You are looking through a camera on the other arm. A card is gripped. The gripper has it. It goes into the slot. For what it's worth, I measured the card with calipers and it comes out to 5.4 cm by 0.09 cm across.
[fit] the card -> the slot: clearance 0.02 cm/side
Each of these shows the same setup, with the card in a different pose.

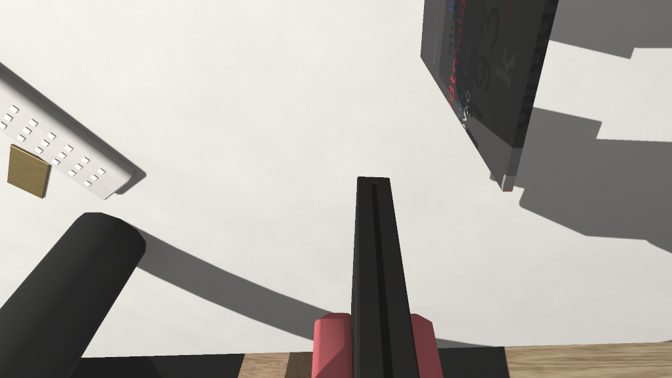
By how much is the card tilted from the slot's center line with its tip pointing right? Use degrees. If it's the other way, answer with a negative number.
3
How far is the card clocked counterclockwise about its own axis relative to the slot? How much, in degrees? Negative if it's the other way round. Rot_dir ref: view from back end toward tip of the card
0
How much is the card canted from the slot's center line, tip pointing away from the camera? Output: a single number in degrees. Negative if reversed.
2
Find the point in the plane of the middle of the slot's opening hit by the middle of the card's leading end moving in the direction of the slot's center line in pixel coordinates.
(422, 252)
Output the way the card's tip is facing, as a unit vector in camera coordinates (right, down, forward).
[0.04, 0.85, 0.53]

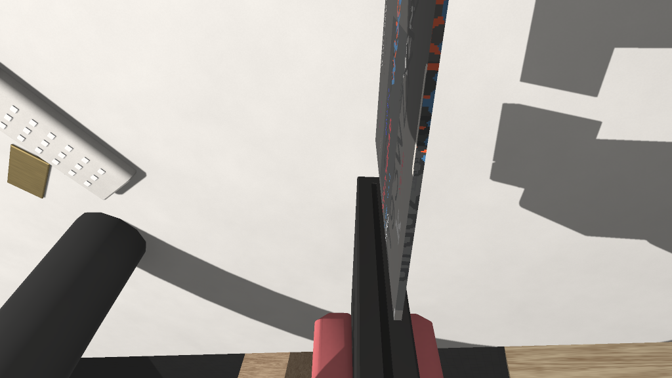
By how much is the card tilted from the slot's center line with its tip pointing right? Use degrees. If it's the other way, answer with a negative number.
0
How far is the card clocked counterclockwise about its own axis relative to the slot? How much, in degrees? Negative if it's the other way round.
0
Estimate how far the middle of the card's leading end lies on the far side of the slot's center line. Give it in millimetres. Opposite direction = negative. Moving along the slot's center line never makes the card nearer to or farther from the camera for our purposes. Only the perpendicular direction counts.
0
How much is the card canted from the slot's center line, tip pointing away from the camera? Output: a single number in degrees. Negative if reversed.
0
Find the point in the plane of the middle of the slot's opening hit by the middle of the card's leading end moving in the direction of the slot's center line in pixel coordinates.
(379, 251)
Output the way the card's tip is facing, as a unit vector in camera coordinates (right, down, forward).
[-0.01, 0.86, 0.50]

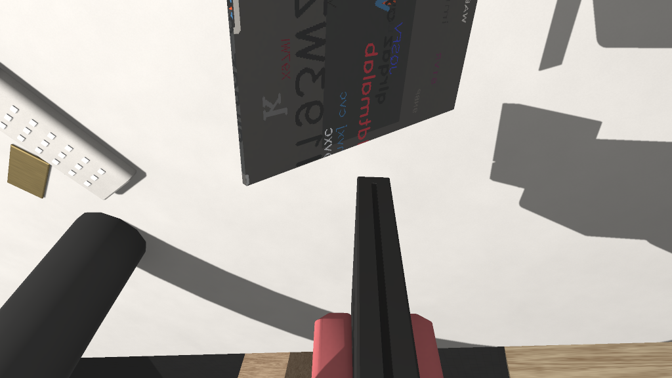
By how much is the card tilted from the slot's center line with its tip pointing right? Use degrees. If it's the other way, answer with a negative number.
-2
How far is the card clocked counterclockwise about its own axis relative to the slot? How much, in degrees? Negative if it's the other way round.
-43
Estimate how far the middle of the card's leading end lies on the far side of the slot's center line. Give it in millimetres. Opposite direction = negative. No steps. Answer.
6
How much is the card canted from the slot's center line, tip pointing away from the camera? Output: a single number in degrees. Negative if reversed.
0
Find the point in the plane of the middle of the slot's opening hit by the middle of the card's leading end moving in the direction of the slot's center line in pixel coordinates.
(367, 232)
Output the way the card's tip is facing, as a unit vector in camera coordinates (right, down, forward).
[-0.05, 0.86, 0.51]

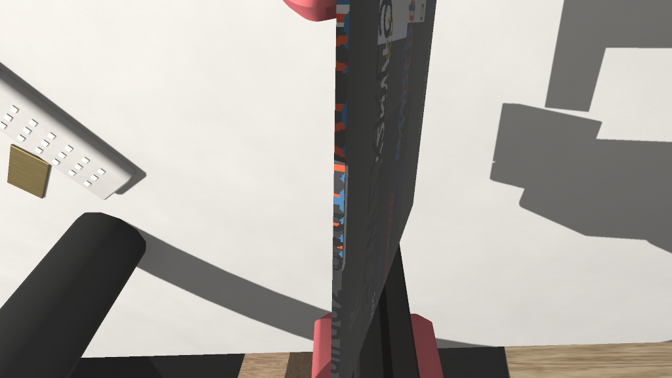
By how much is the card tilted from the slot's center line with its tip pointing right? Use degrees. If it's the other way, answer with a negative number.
1
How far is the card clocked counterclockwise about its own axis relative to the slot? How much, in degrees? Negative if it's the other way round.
-16
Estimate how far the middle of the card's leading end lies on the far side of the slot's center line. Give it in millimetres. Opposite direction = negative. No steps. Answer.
-9
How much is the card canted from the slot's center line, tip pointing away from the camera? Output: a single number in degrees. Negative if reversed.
-5
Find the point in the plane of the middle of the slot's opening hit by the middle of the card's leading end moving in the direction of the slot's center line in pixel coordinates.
(385, 283)
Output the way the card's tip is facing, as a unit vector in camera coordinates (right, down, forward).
[-0.02, 0.91, 0.42]

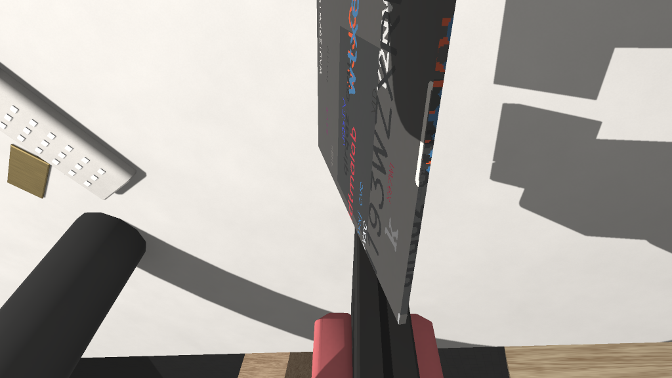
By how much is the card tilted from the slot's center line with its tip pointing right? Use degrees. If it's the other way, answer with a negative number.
0
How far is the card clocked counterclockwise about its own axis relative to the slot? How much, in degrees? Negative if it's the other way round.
16
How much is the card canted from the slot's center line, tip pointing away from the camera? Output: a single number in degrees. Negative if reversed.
0
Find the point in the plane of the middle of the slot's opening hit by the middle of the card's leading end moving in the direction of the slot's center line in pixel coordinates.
(346, 250)
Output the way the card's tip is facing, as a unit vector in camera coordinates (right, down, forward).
[-0.01, 0.86, 0.50]

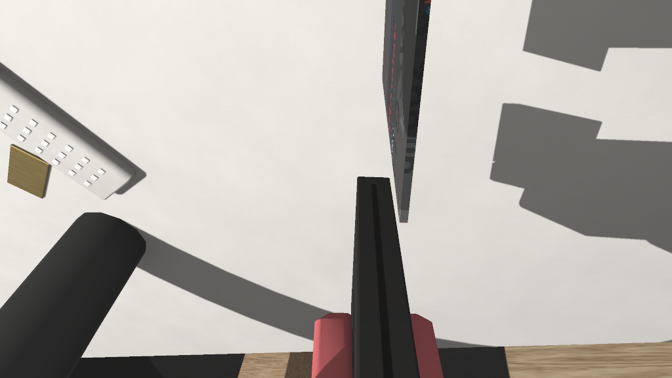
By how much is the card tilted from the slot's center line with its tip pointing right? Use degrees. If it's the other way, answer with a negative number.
1
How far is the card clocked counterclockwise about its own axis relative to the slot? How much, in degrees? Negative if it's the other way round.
-1
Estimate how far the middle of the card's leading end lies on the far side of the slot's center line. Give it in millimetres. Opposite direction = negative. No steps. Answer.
3
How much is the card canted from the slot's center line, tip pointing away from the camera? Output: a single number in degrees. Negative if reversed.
3
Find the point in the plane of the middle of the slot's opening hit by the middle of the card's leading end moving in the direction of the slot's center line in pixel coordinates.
(379, 241)
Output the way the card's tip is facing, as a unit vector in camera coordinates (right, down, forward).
[0.02, 0.84, 0.54]

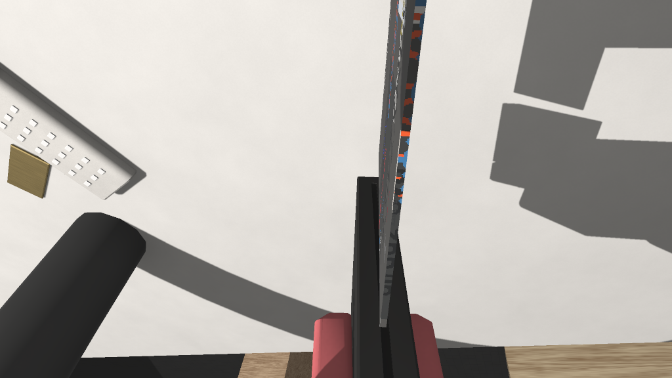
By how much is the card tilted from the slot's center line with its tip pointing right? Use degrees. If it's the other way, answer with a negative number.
0
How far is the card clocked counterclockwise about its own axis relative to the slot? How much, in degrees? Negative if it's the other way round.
-2
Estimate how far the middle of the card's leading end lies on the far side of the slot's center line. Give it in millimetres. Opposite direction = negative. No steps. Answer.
5
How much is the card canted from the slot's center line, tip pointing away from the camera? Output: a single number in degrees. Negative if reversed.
1
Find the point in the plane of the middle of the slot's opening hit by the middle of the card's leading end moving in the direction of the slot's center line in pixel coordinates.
(379, 235)
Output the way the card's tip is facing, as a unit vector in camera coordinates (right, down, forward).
[-0.01, 0.85, 0.52]

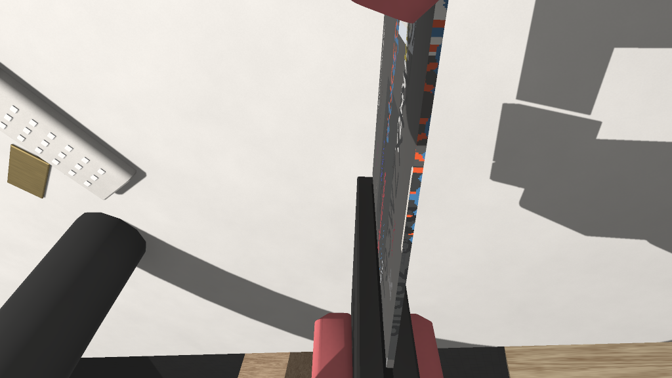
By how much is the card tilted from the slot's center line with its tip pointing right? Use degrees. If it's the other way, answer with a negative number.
0
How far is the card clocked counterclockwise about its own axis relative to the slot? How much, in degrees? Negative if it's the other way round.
0
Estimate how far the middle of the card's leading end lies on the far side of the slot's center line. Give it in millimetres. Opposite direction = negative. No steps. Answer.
0
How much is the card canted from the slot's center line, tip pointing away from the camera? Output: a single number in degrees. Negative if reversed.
0
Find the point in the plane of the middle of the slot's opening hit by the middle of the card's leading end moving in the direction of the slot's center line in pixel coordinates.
(378, 250)
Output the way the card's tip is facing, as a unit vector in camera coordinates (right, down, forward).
[-0.02, 0.86, 0.51]
